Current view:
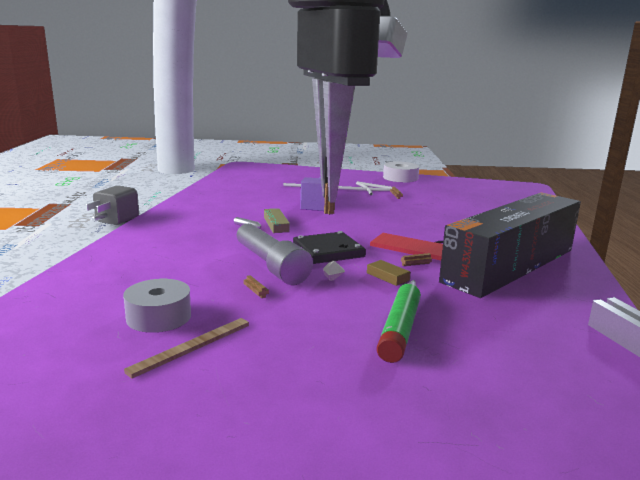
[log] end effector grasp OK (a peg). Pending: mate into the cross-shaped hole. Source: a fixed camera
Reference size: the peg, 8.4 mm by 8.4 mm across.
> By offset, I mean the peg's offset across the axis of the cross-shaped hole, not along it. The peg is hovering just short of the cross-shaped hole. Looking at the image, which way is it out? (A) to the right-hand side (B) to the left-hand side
B
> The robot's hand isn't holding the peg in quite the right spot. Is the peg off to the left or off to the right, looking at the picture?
It's off to the left.
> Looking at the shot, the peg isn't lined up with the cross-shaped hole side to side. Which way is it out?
Left
